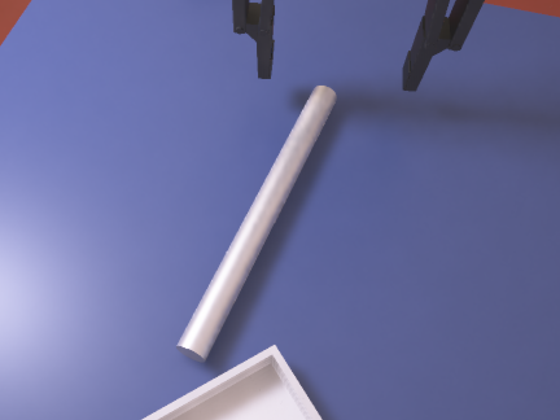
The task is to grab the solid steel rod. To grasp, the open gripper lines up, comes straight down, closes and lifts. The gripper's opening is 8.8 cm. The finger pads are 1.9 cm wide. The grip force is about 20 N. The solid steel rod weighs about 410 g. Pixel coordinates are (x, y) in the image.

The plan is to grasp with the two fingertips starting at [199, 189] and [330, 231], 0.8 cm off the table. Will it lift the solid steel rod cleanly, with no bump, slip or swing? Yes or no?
Yes
